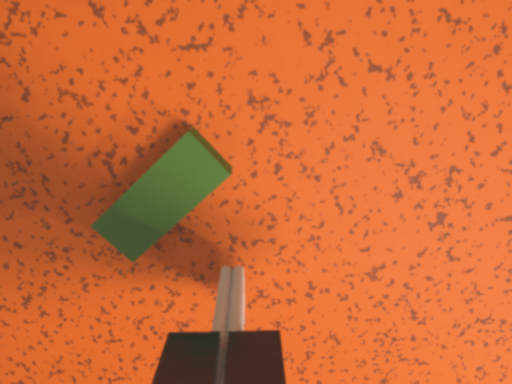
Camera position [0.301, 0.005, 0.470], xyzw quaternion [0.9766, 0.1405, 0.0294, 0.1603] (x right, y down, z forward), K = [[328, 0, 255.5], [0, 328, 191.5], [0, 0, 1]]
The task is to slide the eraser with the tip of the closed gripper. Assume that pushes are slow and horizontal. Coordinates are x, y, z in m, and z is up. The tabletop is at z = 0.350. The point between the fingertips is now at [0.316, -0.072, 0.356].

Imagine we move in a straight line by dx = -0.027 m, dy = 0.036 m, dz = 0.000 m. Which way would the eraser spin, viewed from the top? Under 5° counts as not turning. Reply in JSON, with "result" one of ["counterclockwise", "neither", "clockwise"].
{"result": "counterclockwise"}
